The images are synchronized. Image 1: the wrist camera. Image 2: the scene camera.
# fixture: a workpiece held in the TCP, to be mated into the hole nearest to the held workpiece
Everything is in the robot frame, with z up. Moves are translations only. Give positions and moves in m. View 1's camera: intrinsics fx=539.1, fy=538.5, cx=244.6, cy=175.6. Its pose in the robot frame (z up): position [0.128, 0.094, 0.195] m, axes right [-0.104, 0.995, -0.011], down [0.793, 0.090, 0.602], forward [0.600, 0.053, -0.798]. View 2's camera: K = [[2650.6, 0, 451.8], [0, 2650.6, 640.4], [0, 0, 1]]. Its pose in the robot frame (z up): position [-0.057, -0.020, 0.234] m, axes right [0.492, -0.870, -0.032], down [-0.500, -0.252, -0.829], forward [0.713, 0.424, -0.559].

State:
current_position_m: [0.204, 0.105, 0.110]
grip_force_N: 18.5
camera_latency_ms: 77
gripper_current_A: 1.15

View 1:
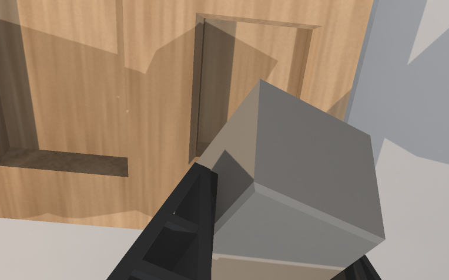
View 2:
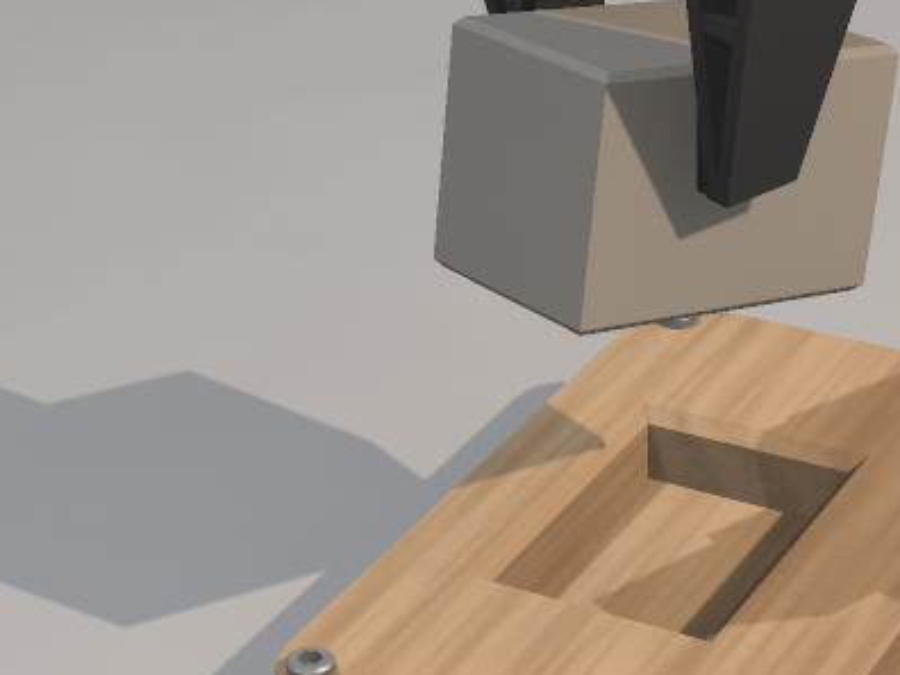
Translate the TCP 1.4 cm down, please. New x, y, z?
[0.204, 0.105, 0.096]
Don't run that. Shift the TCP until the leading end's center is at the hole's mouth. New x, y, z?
[0.206, 0.102, 0.077]
